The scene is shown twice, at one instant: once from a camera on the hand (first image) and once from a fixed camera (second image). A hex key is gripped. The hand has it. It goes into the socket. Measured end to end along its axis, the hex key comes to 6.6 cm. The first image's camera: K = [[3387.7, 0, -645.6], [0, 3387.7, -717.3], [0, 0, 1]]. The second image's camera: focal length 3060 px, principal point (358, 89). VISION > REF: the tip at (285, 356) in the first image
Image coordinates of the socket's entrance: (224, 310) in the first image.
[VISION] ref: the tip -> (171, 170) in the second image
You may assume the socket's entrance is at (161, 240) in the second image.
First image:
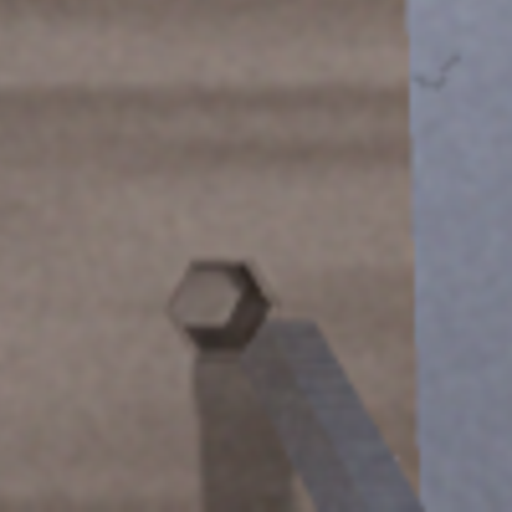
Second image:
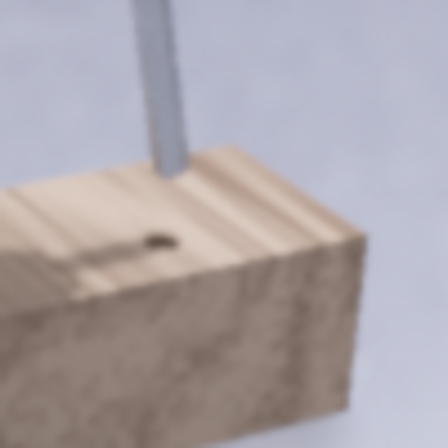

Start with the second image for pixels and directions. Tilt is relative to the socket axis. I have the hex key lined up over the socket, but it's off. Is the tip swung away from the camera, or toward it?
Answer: Away from the camera.
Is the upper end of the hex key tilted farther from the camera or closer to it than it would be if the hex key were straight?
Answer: closer
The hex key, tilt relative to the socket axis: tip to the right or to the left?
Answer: Right
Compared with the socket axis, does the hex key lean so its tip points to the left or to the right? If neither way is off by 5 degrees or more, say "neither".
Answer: Right
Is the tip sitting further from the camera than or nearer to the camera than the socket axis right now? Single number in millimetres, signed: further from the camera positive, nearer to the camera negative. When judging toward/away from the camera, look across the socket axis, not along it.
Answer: 0
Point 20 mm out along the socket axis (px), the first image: (323, 416)
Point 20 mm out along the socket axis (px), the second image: (173, 99)
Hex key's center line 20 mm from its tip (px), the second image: (155, 38)
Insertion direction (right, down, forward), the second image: [-0.10, 0.92, 0.38]
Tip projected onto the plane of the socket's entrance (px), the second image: (165, 241)
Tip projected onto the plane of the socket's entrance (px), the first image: (237, 305)
